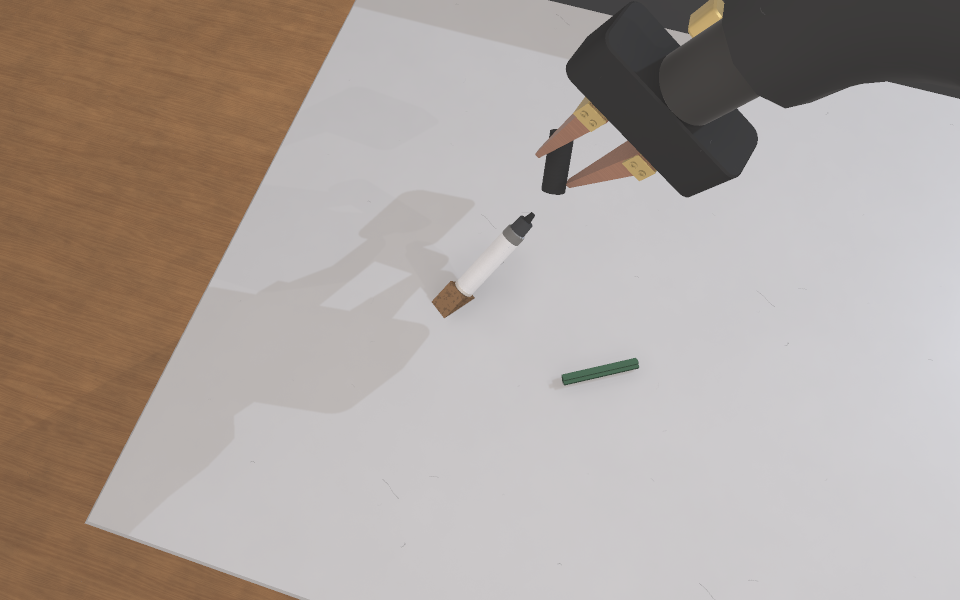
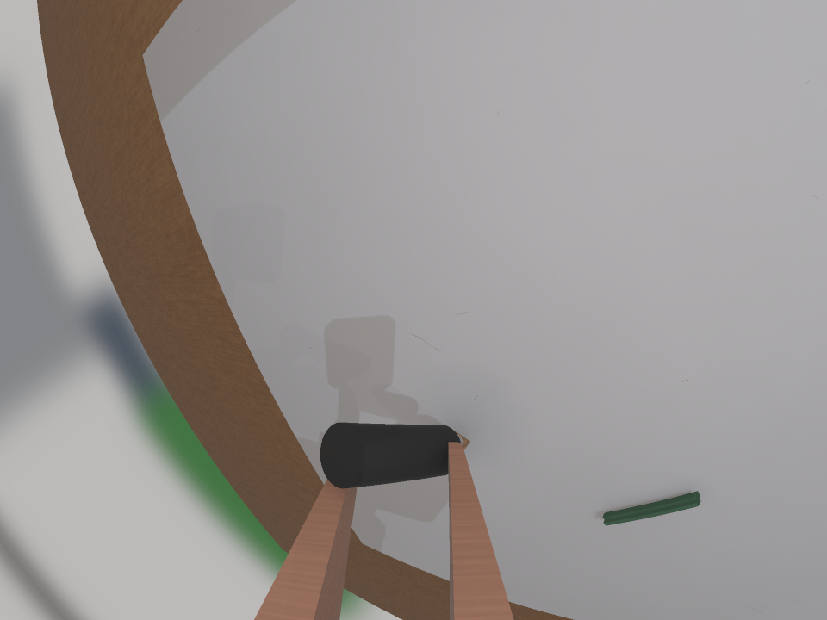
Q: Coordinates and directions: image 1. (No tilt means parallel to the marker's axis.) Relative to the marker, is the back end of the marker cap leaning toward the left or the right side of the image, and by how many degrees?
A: Toward the left side, 33 degrees

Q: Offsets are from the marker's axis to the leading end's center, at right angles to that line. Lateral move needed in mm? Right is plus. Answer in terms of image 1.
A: 1 mm

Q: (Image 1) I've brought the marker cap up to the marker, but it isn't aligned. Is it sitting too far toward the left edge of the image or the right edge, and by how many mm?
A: The left edge, 1 mm

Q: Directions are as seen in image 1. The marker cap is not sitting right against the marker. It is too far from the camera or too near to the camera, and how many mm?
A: Too far from the camera, by 3 mm.
